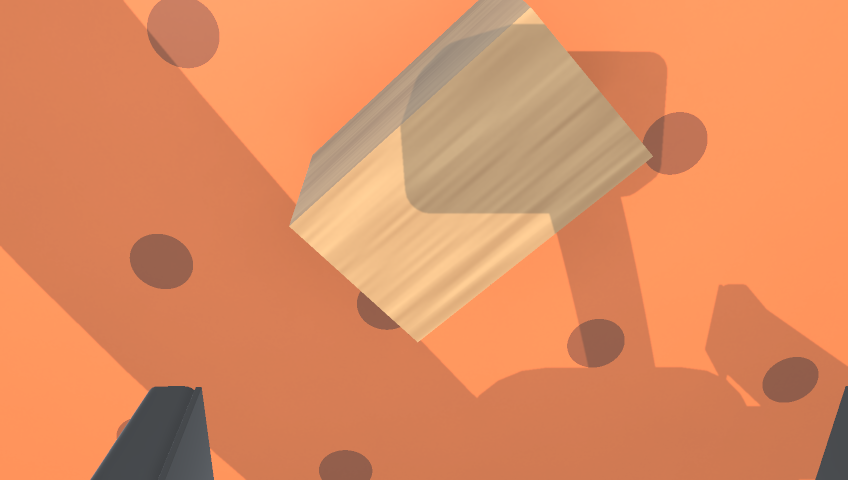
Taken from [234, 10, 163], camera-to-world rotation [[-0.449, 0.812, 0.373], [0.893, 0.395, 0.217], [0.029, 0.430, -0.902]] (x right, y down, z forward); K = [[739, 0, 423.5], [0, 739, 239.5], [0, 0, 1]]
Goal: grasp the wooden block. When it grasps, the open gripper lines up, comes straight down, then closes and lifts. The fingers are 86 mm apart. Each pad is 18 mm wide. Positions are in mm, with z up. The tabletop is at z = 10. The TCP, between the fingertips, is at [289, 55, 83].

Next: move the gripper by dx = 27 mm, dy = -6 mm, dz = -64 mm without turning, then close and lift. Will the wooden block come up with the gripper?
No.
